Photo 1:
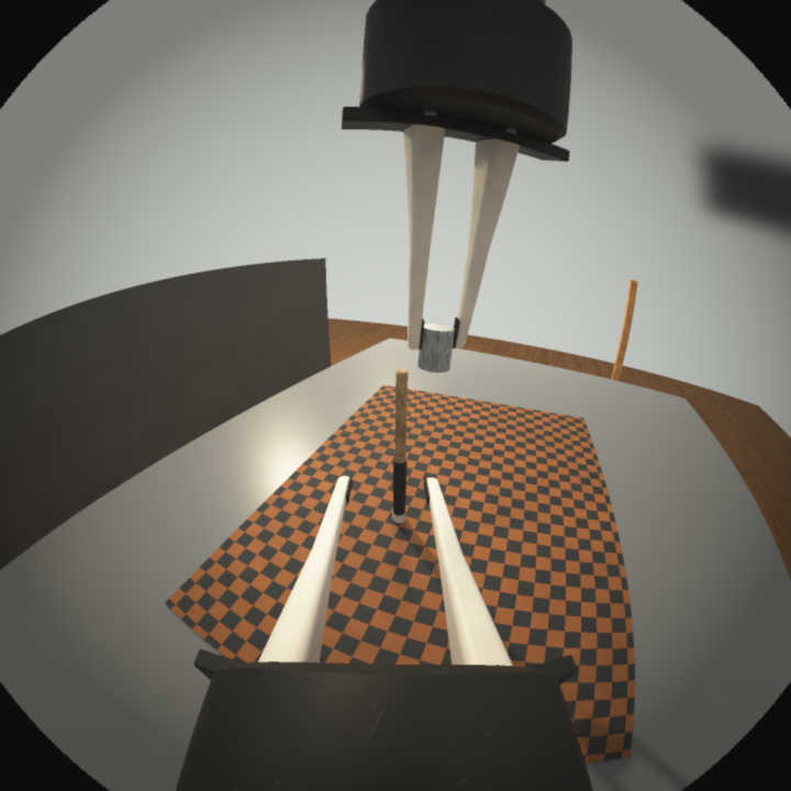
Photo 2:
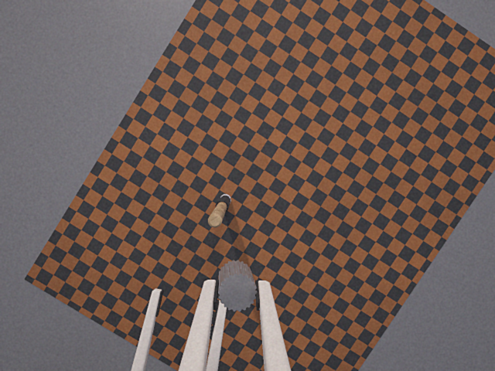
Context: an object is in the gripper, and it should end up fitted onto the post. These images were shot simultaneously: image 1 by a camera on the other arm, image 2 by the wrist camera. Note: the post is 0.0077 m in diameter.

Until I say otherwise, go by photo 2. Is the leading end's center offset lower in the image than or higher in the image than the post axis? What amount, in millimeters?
Lower, 27 mm
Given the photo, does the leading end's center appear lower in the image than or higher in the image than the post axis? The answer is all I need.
Lower
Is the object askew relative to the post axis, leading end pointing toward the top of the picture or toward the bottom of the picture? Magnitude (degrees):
0°
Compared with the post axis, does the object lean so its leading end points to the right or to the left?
Left
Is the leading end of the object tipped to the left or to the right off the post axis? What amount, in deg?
Left, 4°
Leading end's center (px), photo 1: [433, 367]
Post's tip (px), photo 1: [401, 370]
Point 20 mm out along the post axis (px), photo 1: [402, 340]
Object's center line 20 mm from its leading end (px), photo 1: [437, 331]
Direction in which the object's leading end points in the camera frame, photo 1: [-0.07, 0.91, 0.42]
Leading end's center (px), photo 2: [235, 276]
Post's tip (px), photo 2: [214, 220]
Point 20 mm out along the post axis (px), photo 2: [211, 227]
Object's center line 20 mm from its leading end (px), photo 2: [237, 290]
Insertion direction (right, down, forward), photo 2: [-0.02, -0.06, 1.00]
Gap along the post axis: 12 mm
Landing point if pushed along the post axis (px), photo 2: [235, 269]
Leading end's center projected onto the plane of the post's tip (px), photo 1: [432, 386]
